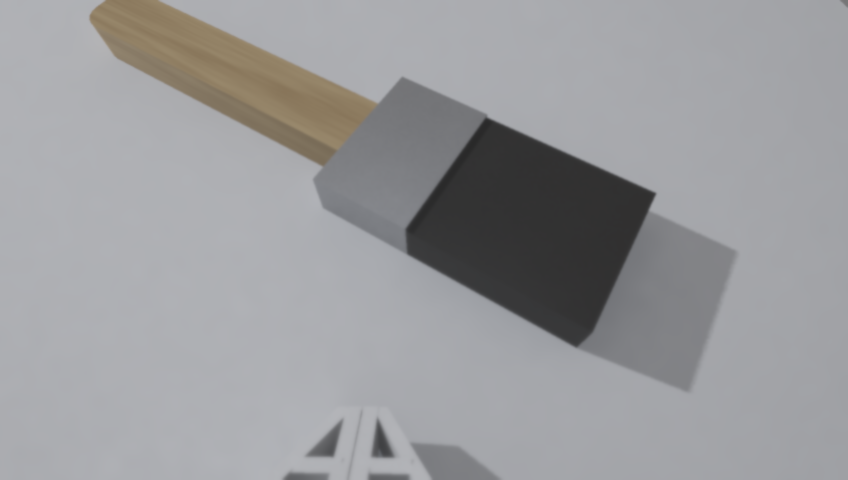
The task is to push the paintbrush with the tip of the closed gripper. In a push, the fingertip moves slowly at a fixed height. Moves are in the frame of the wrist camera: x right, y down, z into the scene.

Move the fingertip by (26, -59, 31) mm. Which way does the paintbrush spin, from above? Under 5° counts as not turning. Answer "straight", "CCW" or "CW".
CCW
